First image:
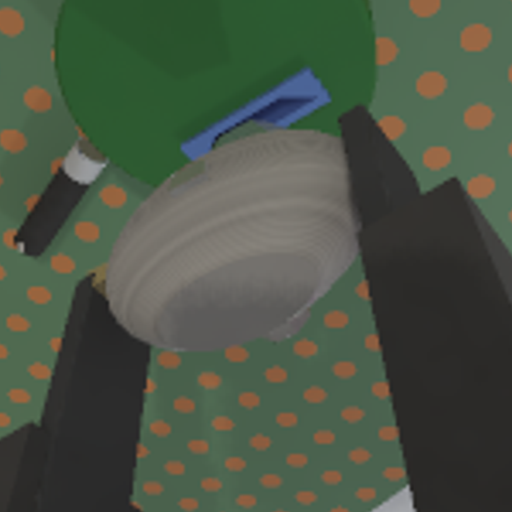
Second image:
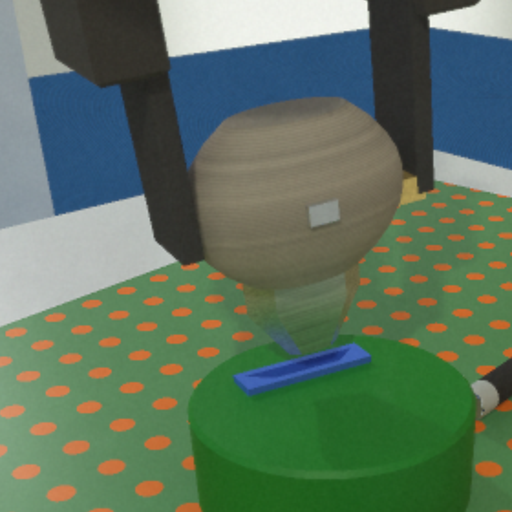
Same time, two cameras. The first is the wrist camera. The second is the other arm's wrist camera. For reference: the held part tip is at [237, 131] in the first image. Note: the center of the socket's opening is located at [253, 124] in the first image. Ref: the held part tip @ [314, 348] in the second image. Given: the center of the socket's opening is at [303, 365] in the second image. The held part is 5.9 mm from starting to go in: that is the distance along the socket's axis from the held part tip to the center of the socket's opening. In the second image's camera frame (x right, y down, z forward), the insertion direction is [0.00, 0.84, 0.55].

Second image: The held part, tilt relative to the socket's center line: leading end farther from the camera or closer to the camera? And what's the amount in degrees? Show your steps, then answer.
Leading end at [314, 348]
50 mm back along its center line: [292, 168]
If it were straight, that would be at [307, 163]
The difference has a component of 3.8 px closer to the camera
At about 1.15 px/mm, that's 3.8 / 1.15 = 3.3 mm
Its rear end leans asin(3.3 / 50) = 4° that way, so its leading end points farther from the camera
Answer: Farther, 4°
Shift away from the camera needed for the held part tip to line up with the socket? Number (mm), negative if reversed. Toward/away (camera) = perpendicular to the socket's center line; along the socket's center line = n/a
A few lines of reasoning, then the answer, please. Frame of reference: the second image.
The second image: leading end at [314, 348], socket at [303, 365]
The first image: leading end at [237, 131], socket at [253, 124]
Let g be the gap along the axis, d the offset away from the second image's camera, and s the offset to the right in the second image
s ≈ 3.2 mm
In the second image it looks 4.3 mm out along the axis: 0.89 g + 0.46 d = 4.3
In the first image it looks 2.0 mm out along the axis: 0.53 g + 0.83 d + 0.2 s = 2.0
Solving: g = 5.9 mm, d = -2.2 mm
Answer: +2.2
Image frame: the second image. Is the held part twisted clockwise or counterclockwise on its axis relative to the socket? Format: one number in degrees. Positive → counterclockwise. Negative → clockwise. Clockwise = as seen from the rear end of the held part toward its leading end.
-4
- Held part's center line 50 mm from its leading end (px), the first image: [237, 258]
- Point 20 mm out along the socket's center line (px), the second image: [300, 298]
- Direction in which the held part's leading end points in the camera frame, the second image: [0.07, 0.79, 0.61]
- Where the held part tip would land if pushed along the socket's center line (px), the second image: [315, 368]
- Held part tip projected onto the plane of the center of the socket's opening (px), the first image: [239, 118]
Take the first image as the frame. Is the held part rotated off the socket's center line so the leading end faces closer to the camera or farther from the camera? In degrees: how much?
Farther, 5°
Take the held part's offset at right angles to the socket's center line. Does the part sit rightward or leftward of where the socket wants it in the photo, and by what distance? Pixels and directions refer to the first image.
Leftward, 3.7 mm
